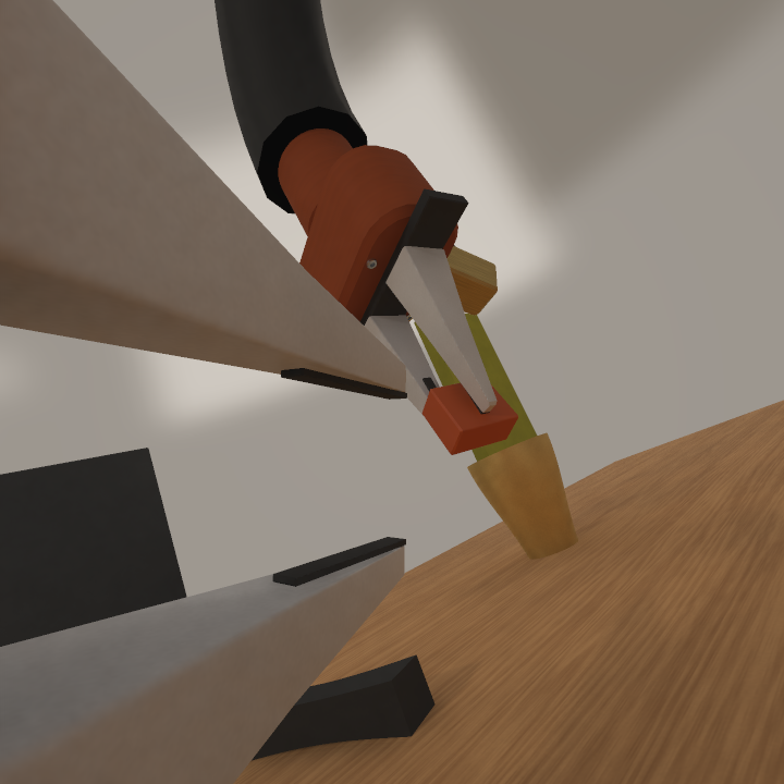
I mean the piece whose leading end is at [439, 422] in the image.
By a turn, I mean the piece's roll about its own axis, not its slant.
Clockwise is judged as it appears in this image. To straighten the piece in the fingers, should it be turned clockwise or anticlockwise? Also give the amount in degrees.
clockwise, 11°

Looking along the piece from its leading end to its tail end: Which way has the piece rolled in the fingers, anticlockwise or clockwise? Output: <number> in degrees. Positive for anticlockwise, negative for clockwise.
11

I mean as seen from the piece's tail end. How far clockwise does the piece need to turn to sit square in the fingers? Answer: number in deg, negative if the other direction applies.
-11

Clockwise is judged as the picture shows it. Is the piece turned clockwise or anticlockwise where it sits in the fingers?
anticlockwise
